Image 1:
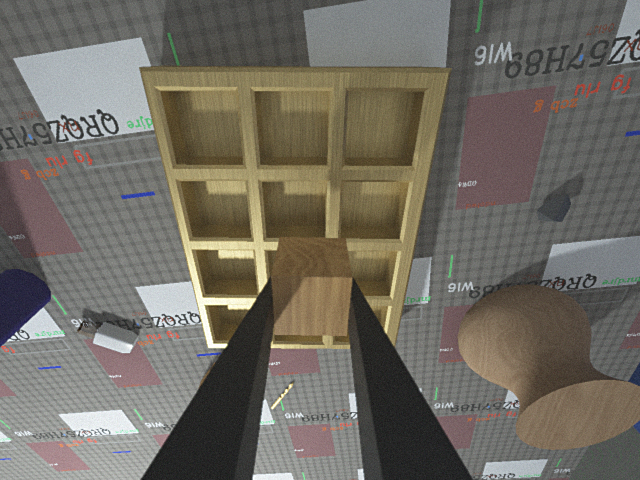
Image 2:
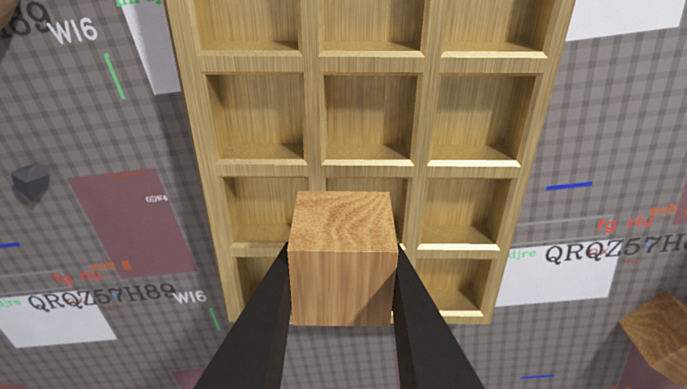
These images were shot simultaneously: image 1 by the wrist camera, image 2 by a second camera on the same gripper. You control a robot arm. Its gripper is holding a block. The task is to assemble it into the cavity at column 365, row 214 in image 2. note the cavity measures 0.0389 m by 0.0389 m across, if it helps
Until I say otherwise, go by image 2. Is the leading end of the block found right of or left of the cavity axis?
Left

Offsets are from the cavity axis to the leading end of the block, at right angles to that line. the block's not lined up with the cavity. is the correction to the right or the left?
to the right

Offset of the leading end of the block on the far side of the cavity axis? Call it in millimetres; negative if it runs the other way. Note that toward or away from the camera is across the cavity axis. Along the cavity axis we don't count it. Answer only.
-16.6

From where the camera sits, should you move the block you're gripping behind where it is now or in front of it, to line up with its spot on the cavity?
Behind
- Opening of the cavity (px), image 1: (295, 212)
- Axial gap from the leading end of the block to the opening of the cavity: 33.2 mm
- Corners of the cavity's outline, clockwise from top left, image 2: (325, 180), (408, 180), (402, 246), (326, 245)
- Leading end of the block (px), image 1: (312, 264)
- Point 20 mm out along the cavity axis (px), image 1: (293, 227)
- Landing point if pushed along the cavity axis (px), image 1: (312, 235)
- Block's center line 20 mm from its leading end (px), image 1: (311, 287)
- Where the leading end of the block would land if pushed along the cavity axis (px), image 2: (343, 186)
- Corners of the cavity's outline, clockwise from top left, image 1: (261, 182), (327, 182), (325, 239), (266, 239)
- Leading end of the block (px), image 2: (342, 227)
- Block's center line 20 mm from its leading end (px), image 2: (342, 260)

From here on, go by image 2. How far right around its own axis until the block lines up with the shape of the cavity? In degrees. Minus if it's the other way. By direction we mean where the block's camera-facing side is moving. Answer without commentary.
-1
